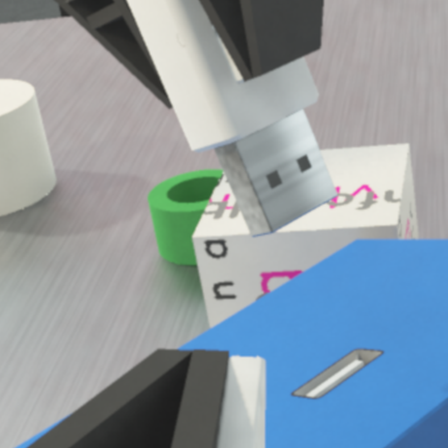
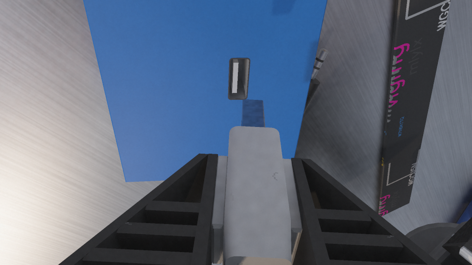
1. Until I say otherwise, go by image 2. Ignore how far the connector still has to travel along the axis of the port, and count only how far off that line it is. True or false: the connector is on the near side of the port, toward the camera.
True
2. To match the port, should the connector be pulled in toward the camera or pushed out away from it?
Pushed out
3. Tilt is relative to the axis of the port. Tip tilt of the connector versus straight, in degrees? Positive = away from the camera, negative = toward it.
+2°
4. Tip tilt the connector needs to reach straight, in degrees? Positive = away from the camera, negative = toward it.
-2°
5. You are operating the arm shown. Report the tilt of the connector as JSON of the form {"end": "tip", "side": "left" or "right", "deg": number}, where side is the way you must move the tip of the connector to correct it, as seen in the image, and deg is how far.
{"end": "tip", "side": "left", "deg": 7}
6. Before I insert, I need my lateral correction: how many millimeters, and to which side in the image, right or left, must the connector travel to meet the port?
1 mm, left
